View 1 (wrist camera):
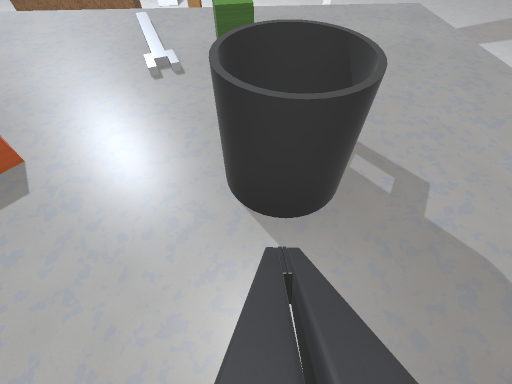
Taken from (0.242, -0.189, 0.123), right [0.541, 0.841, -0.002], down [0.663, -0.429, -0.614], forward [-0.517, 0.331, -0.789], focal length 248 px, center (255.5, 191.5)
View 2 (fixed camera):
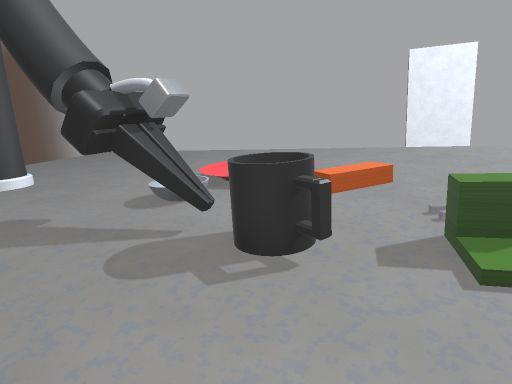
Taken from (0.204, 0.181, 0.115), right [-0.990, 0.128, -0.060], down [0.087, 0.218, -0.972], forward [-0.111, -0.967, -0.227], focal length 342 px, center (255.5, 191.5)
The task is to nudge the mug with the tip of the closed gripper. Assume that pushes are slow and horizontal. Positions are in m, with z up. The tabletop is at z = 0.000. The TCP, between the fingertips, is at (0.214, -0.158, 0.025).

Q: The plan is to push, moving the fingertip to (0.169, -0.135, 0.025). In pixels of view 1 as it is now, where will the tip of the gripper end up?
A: (266, 171)

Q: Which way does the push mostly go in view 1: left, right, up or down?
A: up

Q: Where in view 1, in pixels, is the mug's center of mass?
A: (290, 126)

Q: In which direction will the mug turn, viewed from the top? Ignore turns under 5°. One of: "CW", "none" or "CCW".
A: CW

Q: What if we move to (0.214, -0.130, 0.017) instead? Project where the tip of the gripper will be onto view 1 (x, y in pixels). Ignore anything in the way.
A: (327, 235)
